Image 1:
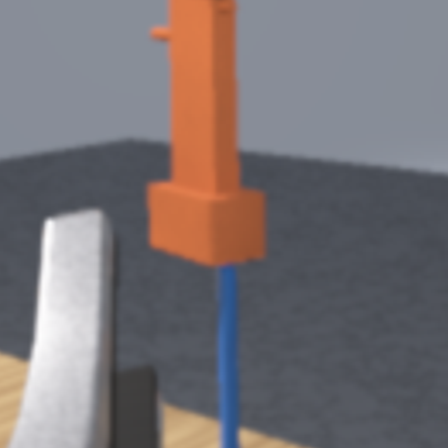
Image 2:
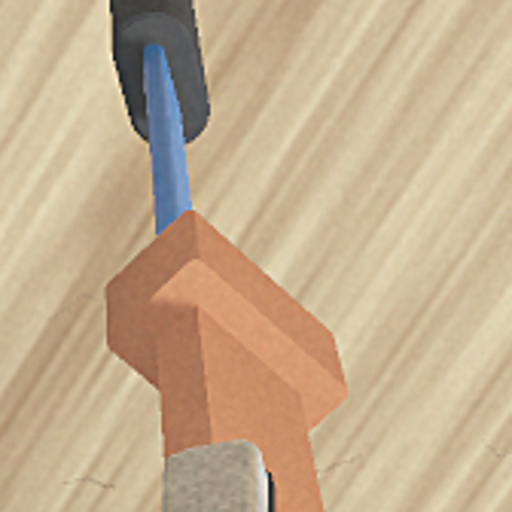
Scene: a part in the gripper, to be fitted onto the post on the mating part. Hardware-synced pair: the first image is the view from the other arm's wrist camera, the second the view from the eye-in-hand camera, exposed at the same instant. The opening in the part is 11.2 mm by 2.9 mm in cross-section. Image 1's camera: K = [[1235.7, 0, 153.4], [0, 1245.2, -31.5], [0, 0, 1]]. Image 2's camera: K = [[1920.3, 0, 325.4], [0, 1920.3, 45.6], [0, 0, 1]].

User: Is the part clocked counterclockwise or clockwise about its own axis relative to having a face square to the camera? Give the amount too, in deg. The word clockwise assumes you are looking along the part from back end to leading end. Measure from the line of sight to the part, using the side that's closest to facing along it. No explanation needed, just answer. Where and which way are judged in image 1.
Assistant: counterclockwise, 35°
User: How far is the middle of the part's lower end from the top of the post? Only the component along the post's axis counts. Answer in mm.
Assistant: 1.9 mm
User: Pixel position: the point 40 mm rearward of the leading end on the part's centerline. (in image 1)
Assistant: [201, 18]
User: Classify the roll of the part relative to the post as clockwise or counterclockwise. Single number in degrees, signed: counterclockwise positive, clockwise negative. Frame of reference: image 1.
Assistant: 31
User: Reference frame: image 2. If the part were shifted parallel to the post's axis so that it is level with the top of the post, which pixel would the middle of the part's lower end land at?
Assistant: [219, 302]
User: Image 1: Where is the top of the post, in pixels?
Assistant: [226, 261]
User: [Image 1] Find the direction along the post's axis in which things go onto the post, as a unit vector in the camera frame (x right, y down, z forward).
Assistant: [0.02, 1.00, 0.00]
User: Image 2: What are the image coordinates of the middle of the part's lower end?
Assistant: [221, 312]
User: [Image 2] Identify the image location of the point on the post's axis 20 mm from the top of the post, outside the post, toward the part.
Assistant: [195, 422]
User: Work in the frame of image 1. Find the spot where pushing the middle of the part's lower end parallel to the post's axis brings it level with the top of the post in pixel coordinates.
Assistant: [206, 262]
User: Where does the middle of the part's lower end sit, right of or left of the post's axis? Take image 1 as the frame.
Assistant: left
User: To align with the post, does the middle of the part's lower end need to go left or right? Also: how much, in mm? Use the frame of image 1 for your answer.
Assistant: right, 3.4 mm
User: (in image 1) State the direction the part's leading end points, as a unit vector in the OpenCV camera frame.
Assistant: [0.02, 1.00, 0.00]
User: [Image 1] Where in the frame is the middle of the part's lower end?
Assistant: [206, 251]
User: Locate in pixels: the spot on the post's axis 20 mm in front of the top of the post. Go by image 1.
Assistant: [224, 145]
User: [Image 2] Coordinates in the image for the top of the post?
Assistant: [184, 313]
